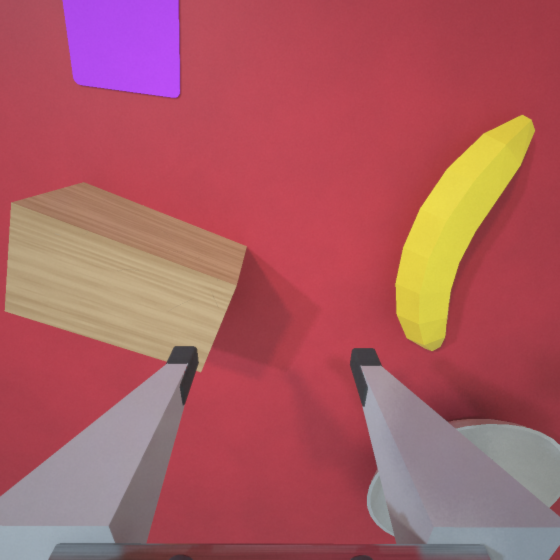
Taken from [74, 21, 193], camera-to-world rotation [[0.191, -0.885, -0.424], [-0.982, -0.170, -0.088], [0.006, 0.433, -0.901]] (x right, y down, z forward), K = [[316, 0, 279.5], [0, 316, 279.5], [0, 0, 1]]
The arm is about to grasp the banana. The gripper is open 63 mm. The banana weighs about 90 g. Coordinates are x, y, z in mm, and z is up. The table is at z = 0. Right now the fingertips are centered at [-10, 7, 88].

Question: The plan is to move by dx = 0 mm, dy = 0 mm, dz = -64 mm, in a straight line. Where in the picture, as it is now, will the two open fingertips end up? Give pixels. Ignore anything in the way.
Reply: [222, 285] and [328, 286]

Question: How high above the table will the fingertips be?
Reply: 24 mm

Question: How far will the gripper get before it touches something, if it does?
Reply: About 33 mm
